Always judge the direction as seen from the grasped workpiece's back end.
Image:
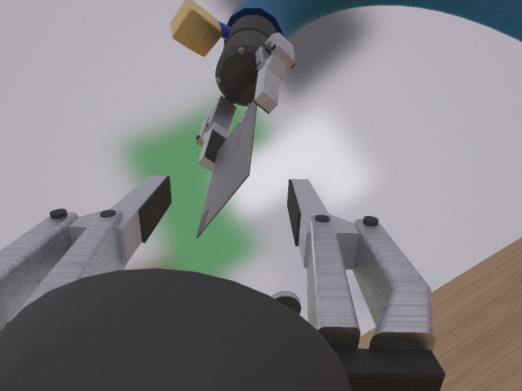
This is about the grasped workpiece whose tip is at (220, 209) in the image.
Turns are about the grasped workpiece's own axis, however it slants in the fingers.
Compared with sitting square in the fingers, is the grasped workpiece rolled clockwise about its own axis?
yes
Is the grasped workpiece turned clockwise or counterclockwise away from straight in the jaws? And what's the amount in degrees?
clockwise, 7°
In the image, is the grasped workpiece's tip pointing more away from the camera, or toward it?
toward
